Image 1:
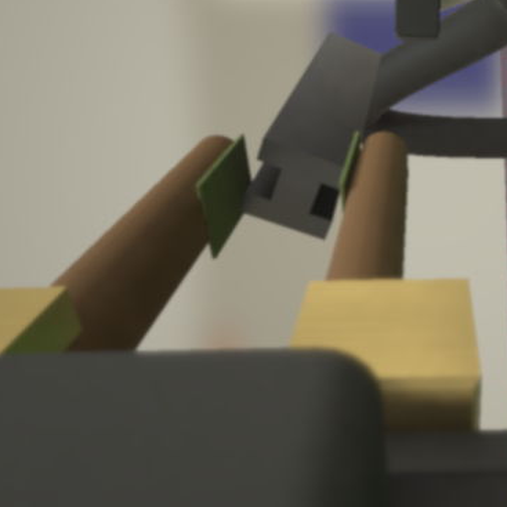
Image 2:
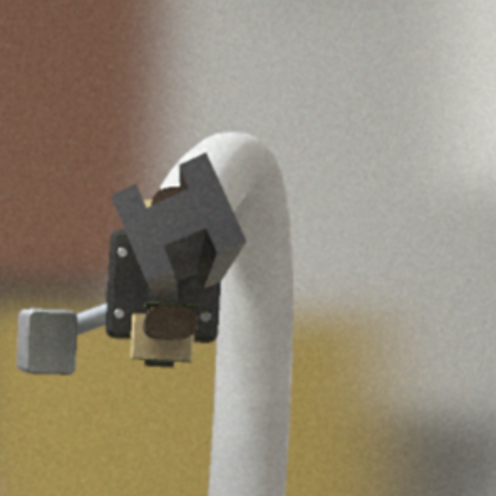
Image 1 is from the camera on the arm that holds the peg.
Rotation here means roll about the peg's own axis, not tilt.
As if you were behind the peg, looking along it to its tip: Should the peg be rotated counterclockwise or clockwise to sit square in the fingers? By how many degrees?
counterclockwise, 24°
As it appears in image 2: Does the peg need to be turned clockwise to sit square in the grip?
yes
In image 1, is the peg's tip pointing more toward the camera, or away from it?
away
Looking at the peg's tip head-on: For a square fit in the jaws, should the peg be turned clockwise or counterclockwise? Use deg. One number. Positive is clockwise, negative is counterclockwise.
24
